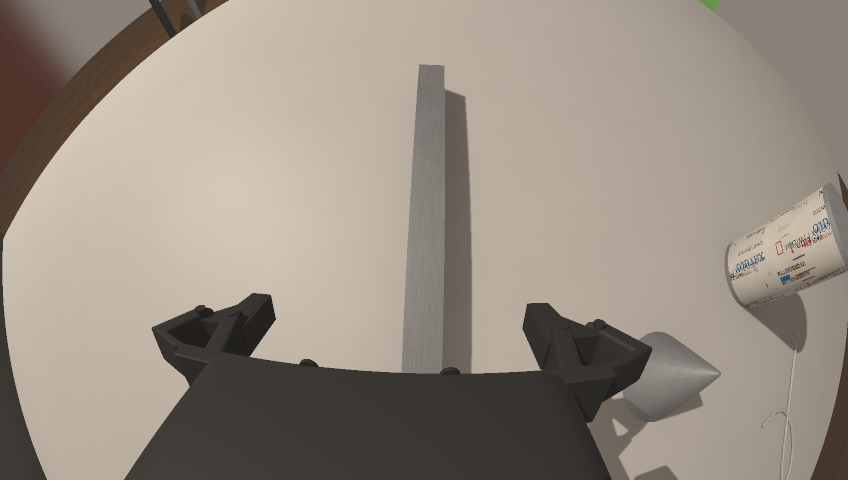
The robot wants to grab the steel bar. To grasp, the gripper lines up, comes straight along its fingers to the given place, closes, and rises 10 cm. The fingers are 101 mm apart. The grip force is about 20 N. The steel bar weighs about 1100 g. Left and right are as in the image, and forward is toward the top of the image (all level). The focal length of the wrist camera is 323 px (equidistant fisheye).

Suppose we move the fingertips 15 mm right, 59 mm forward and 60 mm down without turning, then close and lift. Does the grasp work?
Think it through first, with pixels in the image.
Open fingertips: (348, 229) and (510, 233)
Their height above the table: 9 mm
Way in: clear.
The fingers overlap it by 27 mm from their tips.
Width at the pads: 20 mm
Once gripped, the pads press on it head-on.
Weight: about 1100 g
Center of mass: (426, 231)
The pads can hold that.
Answer: Yes.

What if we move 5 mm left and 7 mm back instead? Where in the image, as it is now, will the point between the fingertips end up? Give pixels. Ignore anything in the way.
(380, 332)

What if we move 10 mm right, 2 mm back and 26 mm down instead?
(421, 326)

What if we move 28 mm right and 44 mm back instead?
(468, 428)

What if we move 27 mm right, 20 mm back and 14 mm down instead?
(461, 366)

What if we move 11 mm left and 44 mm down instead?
(381, 326)

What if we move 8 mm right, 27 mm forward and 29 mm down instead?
(417, 267)

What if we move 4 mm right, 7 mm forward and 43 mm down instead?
(410, 313)

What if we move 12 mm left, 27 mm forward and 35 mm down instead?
(377, 271)
